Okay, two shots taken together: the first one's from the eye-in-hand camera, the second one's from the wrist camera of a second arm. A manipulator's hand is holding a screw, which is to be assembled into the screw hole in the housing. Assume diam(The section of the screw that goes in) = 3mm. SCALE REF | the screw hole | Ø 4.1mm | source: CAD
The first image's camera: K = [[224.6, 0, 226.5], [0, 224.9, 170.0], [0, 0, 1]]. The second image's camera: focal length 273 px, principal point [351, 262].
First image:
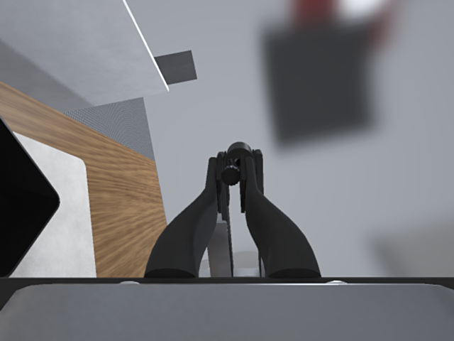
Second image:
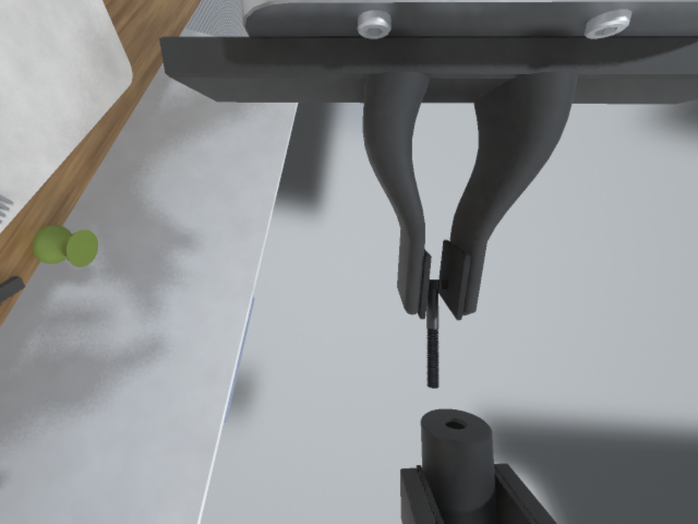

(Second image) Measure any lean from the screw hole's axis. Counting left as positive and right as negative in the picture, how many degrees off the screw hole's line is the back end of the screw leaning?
-2°
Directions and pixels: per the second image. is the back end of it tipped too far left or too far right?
right
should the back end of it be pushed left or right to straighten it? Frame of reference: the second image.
left
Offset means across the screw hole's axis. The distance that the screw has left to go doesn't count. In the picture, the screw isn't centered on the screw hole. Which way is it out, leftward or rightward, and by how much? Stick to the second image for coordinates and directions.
Leftward, 4.6 mm
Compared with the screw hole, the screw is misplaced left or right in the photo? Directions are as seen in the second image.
Left
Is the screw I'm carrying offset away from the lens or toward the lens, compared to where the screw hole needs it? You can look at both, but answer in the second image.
It's offset away from the lens.
